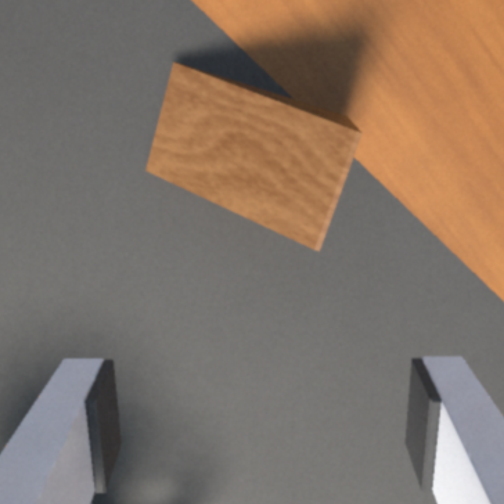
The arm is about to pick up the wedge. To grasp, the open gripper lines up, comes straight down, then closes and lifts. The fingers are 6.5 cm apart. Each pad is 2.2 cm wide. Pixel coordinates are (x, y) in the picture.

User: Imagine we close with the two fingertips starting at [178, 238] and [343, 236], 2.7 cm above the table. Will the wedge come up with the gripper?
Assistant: No.
